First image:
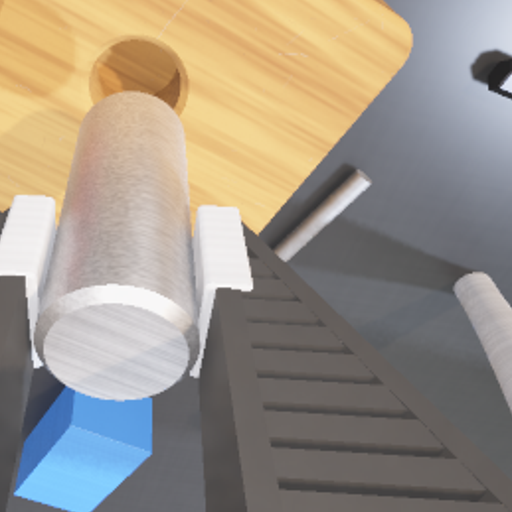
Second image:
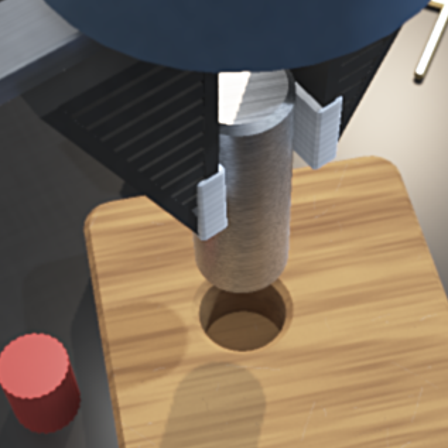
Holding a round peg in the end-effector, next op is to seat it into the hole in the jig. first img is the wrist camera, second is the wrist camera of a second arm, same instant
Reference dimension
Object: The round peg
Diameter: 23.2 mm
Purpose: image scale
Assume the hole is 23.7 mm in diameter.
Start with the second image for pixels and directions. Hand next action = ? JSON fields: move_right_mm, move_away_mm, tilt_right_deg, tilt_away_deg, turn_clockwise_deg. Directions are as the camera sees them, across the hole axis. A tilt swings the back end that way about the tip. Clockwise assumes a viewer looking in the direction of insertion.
{"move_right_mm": -0.1, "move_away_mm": -0.1, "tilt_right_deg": 0, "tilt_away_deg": 0, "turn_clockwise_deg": 0}
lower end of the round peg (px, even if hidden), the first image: [131, 139]
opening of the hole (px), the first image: [134, 89]
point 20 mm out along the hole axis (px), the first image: [131, 125]
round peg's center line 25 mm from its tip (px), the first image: [127, 202]
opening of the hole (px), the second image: [242, 309]
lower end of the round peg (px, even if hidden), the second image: [241, 255]
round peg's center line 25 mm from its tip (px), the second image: [240, 197]
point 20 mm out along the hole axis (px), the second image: [241, 270]
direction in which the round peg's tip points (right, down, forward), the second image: [0.02, 0.54, 0.84]
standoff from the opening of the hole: 27 mm
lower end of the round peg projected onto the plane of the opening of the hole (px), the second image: [242, 308]
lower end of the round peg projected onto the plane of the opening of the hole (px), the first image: [135, 90]
